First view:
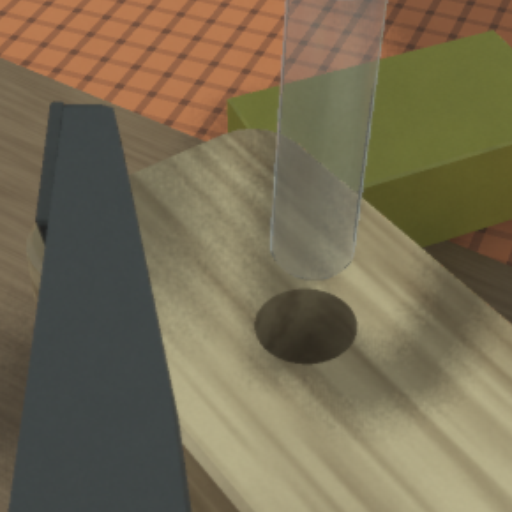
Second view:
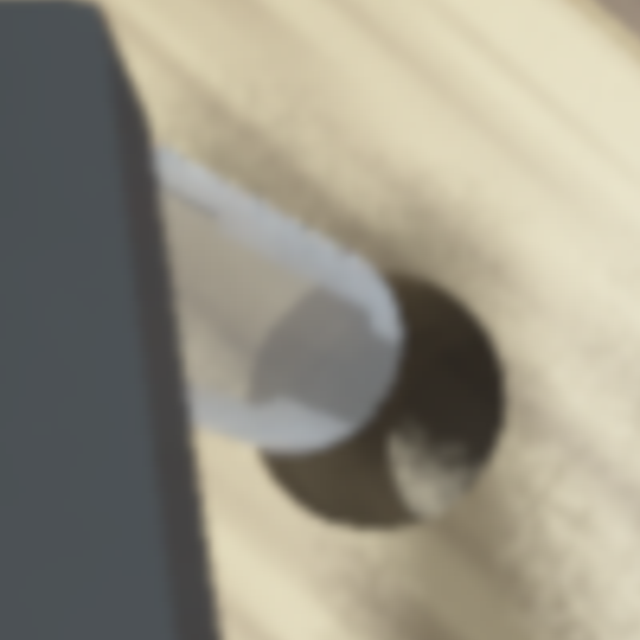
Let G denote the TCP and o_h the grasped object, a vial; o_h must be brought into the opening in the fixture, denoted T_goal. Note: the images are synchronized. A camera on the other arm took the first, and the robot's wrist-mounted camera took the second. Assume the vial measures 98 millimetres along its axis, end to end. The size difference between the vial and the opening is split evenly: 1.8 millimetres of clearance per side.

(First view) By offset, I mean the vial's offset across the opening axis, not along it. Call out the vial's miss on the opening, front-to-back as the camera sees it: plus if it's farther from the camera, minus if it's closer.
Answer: -2.0 mm
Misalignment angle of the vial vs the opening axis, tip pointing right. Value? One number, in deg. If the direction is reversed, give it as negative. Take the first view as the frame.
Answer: -3
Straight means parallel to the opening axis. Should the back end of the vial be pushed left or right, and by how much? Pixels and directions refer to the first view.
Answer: Left, 3°
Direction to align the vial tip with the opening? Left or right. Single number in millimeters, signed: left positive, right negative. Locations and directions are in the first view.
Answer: 0.6
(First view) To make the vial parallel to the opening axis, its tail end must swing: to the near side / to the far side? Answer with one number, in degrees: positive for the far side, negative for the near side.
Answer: 3
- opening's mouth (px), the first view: [305, 325]
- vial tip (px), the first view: [311, 251]
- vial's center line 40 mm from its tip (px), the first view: [333, 25]
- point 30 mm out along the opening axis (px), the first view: [309, 174]
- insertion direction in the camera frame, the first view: [-0.02, 0.77, 0.64]
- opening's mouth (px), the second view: [377, 400]
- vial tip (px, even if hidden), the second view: [297, 346]
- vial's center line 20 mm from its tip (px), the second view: [186, 296]
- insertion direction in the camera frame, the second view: [0.00, 0.12, 0.99]
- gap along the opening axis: 17.3 mm
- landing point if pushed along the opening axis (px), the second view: [362, 370]
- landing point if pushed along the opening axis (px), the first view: [309, 335]
